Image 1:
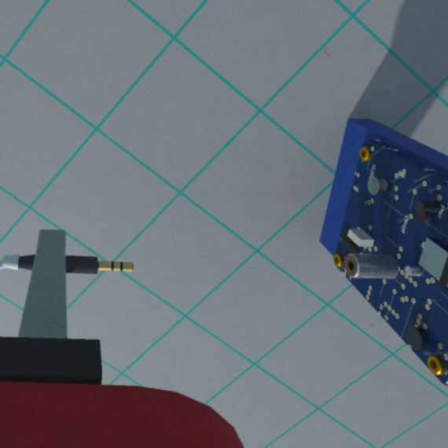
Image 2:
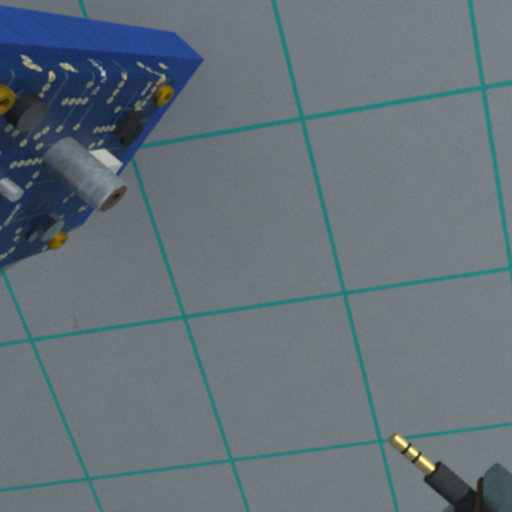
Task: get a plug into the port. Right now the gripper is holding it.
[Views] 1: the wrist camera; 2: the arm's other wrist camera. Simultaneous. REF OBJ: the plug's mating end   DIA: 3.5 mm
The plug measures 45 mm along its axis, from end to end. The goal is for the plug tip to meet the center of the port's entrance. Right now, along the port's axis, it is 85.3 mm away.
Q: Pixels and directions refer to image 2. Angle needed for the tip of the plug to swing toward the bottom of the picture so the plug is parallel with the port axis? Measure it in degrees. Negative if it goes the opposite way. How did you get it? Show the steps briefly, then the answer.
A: Tip at (391, 436)
20 mm back along its center line: (449, 485)
If it were straight, that would be at (450, 484)
The difference has a component of 1.5 px toward the bottom of the picture
At about 3.95 px/mm, that's 1.5 / 3.95 = 0.4 mm
Its rear end leans asin(0.4 / 20) = 1° that way, so its tip points toward the top of the picture
Answer: 1

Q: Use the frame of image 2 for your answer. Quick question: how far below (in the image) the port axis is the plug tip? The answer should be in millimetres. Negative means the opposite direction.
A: 1.5

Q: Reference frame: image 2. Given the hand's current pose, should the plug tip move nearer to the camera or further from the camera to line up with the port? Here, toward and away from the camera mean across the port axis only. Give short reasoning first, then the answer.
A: Image 2: tip at (391, 436), port at (113, 198)
Image 1: tip at (133, 266), port at (350, 265)
Let g be the gap along the axis, d the offset away from image 2's camera, and s the offset downward in image 2
s ≈ 1.5 mm
In image 2 it looks 81.1 mm out along the axis: 0.96 g + 0.27 d = 81.1
In image 1 it looks 2.5 mm across the axis (down is positive): -0.88 d - 0.48 s = 2.5
Solving: g = 85.5 mm, d = -3.7 mm
Answer: further
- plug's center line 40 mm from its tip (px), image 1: (30, 262)
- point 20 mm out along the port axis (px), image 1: (299, 264)
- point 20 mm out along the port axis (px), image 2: (185, 257)
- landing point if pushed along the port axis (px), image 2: (105, 200)
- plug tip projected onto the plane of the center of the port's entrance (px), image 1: (356, 272)
